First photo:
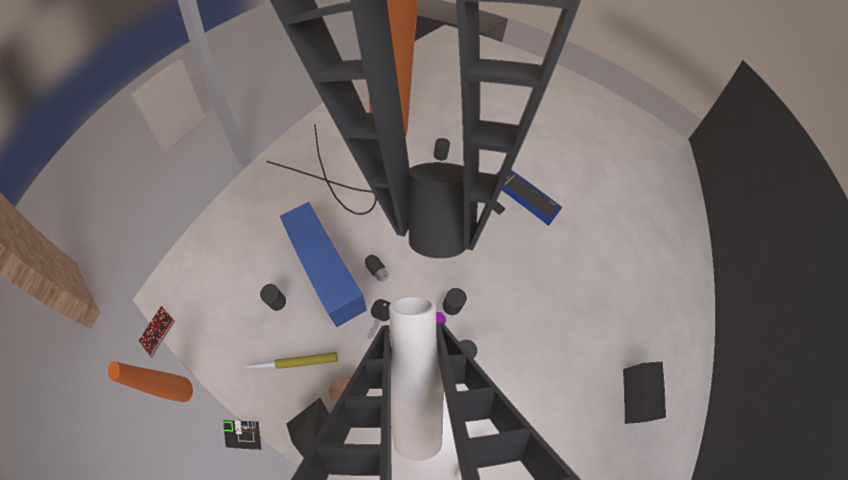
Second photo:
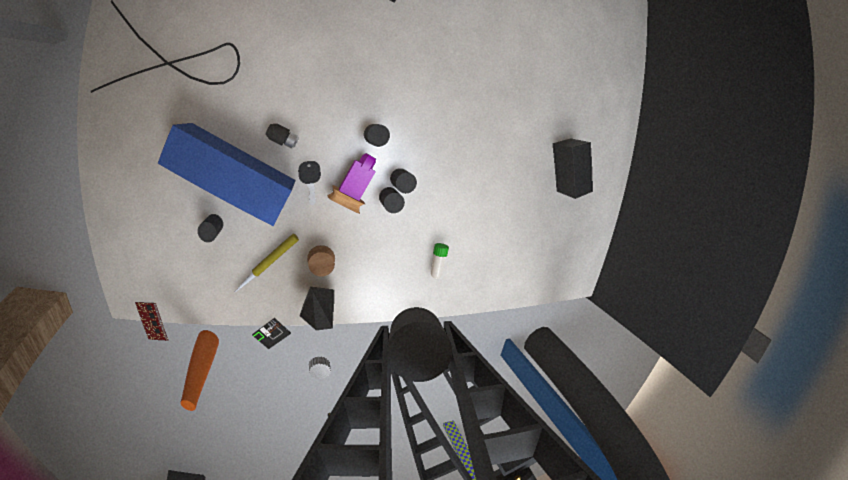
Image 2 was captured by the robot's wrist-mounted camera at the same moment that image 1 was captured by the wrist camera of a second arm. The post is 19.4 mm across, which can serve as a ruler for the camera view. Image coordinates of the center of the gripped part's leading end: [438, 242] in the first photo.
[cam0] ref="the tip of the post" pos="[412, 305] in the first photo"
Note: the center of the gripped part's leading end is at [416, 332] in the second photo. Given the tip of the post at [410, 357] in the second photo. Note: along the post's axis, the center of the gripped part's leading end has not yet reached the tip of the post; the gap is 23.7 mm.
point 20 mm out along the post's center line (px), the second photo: [405, 361]
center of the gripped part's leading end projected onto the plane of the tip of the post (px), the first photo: [438, 294]
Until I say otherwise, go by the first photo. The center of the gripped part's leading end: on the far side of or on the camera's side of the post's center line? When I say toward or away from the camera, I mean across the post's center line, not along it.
far side
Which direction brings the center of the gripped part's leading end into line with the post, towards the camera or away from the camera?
towards
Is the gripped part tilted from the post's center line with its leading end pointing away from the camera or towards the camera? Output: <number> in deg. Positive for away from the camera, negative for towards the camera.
17
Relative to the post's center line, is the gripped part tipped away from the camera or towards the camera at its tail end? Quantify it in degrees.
towards, 17 degrees
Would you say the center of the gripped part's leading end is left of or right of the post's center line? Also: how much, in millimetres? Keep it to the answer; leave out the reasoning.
right, 11.1 mm
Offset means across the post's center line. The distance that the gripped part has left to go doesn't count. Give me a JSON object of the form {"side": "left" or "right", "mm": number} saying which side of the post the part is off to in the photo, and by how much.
{"side": "right", "mm": 11.1}
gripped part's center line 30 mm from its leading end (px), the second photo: [419, 352]
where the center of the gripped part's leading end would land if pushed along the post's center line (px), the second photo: [420, 332]
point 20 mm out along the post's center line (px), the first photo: [411, 258]
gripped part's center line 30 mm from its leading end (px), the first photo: [441, 174]
